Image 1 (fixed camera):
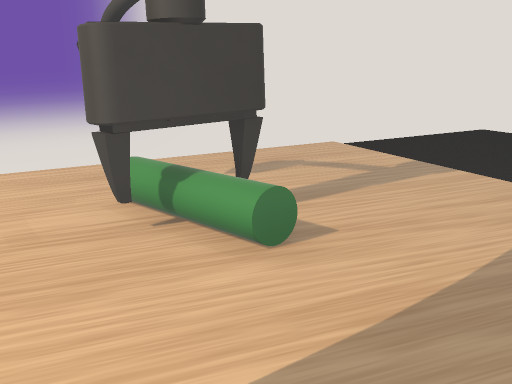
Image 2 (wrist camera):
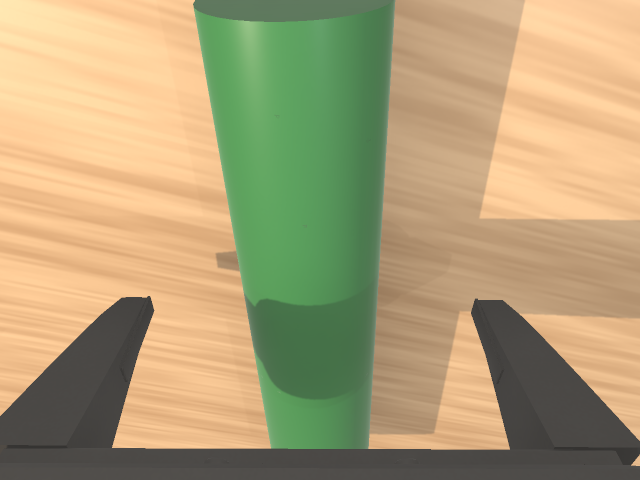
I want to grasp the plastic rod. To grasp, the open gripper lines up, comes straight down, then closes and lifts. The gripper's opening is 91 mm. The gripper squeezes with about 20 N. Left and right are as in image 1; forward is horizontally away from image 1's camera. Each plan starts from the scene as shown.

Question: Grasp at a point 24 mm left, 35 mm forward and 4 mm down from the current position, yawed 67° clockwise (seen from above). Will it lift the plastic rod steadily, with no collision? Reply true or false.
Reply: false

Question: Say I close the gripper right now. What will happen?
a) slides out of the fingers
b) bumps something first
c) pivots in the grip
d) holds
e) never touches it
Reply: d

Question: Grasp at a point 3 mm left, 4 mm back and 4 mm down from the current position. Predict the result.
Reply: It's held firmly, and lifts cleanly.

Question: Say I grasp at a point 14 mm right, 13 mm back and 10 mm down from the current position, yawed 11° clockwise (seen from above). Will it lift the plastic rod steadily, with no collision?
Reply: Yes.

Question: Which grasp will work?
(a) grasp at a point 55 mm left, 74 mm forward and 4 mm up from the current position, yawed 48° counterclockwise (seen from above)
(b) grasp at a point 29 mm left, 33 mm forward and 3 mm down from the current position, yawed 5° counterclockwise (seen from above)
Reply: (b)

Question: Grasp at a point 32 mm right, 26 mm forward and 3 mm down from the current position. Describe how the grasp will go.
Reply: A finger hits the plastic rod on the way in.

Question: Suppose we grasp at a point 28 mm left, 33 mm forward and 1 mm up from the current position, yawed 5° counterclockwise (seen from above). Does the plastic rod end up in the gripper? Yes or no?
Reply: Yes

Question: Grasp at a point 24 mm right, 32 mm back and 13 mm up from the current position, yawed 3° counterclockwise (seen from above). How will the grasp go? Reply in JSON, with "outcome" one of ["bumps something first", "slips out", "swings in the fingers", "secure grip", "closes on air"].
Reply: {"outcome": "slips out"}

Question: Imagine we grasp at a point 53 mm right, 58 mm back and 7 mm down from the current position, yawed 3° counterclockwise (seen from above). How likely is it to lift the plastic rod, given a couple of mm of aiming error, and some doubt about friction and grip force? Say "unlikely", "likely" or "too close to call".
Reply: likely
